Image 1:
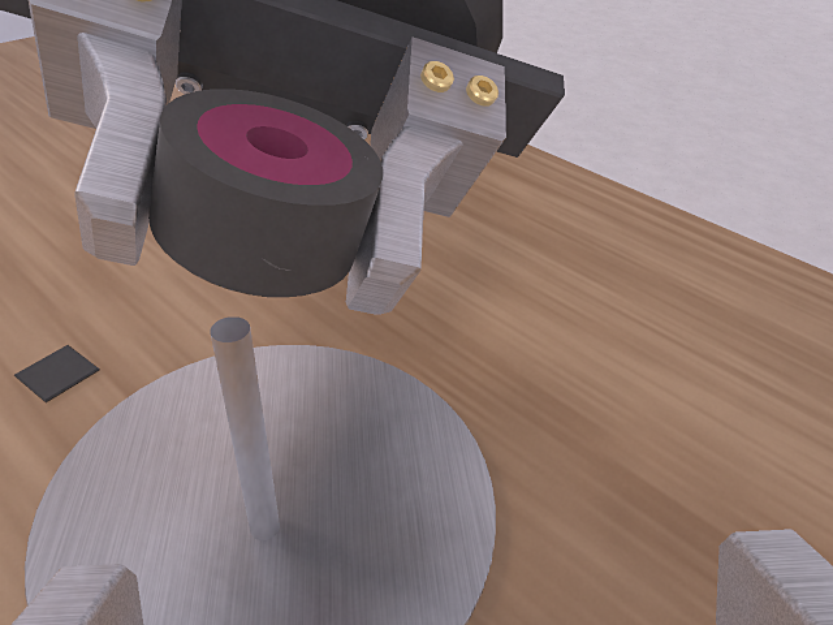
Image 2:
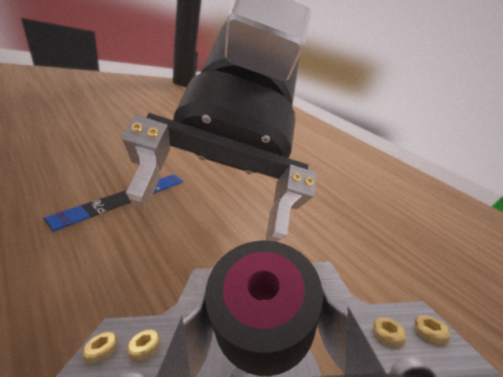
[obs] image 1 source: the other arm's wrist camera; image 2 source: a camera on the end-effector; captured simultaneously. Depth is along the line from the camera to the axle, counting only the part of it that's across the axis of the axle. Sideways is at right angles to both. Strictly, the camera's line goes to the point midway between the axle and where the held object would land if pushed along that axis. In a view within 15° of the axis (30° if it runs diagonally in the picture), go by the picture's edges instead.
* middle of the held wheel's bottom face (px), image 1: (256, 235)
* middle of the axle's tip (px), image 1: (230, 329)
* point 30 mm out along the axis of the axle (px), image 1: (202, 168)
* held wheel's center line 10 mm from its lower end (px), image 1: (268, 180)
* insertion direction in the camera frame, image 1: [-0.04, 0.77, 0.64]
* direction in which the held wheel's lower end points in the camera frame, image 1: [-0.33, 0.74, 0.58]
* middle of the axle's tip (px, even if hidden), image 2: (266, 329)
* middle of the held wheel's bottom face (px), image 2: (264, 314)
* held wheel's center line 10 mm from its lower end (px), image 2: (263, 297)
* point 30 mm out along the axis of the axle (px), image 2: (294, 283)
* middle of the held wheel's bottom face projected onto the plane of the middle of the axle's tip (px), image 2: (251, 337)
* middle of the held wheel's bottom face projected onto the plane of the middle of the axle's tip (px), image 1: (266, 316)

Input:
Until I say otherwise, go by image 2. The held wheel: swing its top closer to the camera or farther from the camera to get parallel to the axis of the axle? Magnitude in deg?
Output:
9.5° farther

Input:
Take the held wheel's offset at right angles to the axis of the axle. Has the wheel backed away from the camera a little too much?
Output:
No

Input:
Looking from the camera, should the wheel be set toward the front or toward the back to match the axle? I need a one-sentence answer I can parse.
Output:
It should be set toward the back.

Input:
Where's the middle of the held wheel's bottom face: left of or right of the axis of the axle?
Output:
left

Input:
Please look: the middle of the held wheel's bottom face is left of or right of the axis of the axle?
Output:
left

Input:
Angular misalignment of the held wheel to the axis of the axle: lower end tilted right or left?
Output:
right

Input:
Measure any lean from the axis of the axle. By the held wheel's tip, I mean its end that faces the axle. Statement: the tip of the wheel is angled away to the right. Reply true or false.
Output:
true

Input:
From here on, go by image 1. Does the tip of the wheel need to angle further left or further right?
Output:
Further right

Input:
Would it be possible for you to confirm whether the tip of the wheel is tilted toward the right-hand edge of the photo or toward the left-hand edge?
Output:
It is tilted toward the left-hand edge.
